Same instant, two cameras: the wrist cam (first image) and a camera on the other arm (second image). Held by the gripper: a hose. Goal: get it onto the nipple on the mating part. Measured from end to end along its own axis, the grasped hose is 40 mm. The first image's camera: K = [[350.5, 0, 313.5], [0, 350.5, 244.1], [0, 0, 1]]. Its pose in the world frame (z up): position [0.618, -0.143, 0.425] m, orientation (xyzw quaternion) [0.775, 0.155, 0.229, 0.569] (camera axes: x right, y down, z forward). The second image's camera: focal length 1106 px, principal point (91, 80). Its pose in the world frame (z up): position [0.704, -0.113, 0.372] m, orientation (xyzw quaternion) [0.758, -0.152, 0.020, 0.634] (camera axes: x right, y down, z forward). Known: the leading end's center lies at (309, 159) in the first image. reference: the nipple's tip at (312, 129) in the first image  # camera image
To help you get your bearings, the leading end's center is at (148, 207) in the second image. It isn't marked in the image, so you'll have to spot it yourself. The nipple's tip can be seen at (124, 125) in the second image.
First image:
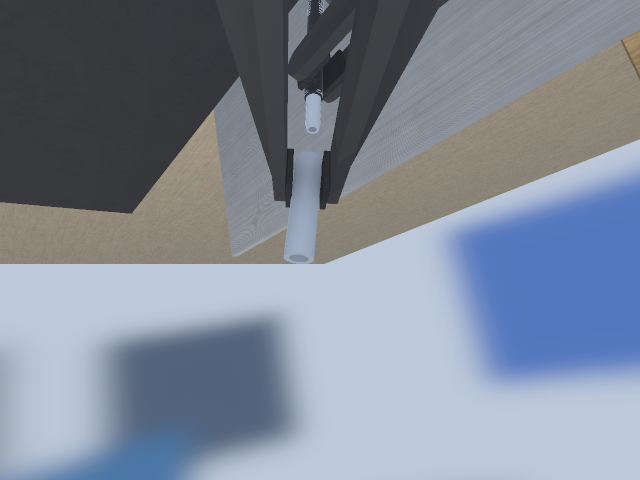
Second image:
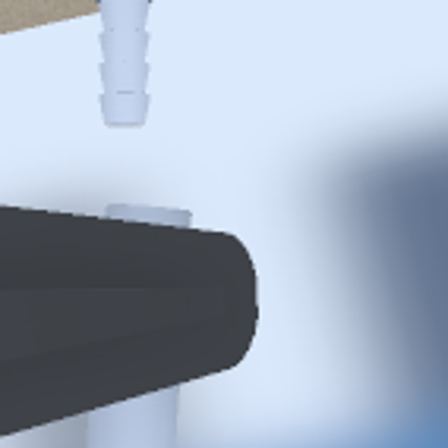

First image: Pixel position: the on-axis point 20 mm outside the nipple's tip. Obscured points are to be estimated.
(311, 176)
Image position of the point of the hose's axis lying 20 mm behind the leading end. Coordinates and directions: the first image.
(304, 206)
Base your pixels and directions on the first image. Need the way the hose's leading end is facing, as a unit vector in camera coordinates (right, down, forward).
[0.08, -0.91, 0.42]
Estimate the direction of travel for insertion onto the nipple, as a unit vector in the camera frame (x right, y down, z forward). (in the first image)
[0.02, -0.93, 0.36]
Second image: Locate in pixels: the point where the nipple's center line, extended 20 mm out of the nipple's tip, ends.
(125, 306)
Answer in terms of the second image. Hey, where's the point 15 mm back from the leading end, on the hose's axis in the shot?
(138, 340)
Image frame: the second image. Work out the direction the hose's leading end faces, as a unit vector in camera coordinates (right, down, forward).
[0.08, -0.98, 0.15]
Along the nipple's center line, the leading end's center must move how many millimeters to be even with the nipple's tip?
9.1 mm
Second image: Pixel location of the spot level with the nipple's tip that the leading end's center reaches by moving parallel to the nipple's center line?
(148, 129)
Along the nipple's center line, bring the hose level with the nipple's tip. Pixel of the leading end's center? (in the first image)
(309, 139)
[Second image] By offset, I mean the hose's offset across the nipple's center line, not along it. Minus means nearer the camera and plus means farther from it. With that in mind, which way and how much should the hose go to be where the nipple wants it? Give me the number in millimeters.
-4.9 mm
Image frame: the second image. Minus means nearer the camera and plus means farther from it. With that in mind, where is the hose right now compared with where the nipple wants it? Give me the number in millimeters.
+4.9 mm
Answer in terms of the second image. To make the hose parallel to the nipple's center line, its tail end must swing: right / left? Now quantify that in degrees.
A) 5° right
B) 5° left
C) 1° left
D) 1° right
A
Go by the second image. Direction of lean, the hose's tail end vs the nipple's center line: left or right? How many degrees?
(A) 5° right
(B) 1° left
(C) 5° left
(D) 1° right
C
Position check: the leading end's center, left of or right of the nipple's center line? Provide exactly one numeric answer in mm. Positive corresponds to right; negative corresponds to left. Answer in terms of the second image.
+2.7
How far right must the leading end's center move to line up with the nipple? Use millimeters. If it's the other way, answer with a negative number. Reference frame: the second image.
-2.7
